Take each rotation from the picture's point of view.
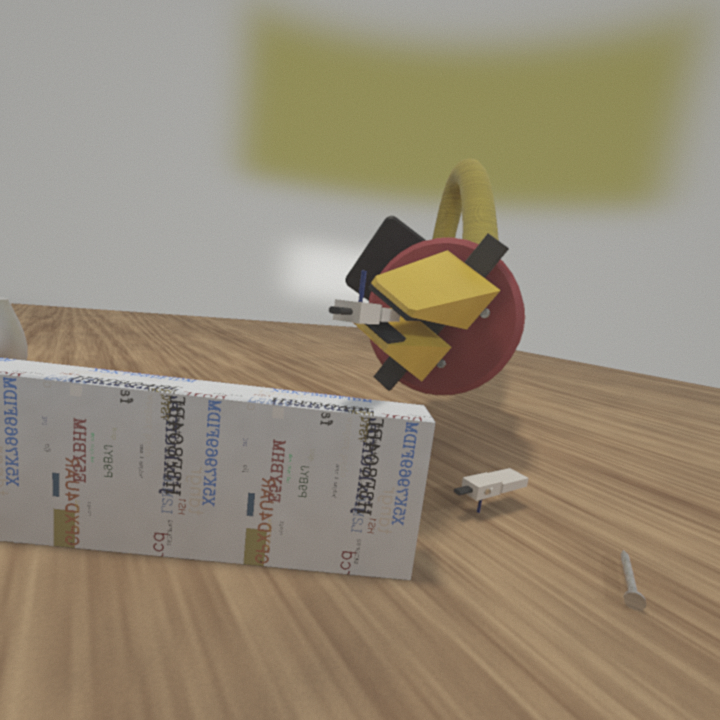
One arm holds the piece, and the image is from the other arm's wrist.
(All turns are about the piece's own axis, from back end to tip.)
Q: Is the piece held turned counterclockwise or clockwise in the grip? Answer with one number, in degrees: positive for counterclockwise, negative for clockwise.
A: 31
